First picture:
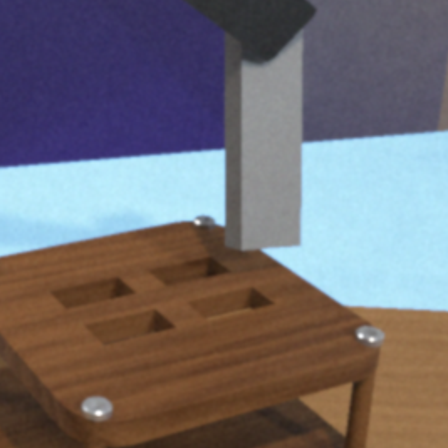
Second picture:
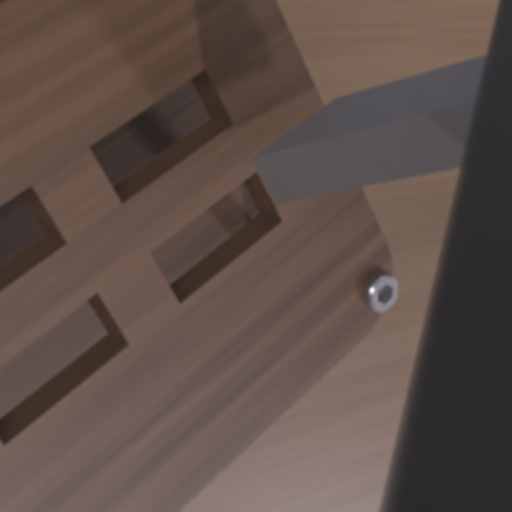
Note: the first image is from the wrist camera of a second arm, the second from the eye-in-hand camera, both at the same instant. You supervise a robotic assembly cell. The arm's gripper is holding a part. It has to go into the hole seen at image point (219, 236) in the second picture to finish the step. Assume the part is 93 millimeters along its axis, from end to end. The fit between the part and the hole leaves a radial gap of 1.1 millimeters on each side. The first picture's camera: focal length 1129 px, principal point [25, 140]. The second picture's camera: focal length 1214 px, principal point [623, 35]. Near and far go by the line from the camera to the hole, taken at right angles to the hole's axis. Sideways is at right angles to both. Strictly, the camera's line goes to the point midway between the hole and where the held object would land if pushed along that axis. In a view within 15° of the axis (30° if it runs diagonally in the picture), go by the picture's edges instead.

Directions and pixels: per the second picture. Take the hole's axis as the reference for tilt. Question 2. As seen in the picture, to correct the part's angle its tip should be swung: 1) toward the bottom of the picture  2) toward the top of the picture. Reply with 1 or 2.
2

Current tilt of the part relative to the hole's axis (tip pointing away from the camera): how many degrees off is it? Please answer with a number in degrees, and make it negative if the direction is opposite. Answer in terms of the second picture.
9

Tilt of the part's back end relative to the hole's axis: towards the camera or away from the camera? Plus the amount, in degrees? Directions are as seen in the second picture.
towards, 9°

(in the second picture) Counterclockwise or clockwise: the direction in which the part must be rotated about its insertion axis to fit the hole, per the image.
counterclockwise

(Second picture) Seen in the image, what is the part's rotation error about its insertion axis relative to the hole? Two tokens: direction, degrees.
clockwise 4

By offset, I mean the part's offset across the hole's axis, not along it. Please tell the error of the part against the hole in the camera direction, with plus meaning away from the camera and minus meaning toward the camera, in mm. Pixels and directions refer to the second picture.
+2.8 mm

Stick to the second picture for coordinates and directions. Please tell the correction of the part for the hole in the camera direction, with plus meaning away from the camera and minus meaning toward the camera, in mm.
-2.8 mm

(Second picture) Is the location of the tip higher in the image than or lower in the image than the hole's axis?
higher

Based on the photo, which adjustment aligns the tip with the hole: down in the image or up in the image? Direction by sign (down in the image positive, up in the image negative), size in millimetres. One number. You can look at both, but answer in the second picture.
16.4
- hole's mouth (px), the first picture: [230, 302]
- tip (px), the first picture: [263, 246]
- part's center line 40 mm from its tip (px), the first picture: [263, 92]
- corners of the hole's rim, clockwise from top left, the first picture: [185, 301], [251, 286], [275, 303], [208, 320]
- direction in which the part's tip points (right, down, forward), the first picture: [0.01, 1.00, 0.05]
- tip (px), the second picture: [308, 149]
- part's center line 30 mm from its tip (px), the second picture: [430, 119]
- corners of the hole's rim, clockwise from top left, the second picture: [150, 252], [257, 171], [282, 221], [179, 304]
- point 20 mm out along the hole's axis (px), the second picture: [297, 265]
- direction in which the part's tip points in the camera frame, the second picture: [-0.72, 0.20, 0.66]
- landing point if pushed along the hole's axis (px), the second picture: [272, 139]
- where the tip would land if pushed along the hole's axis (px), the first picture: [260, 278]
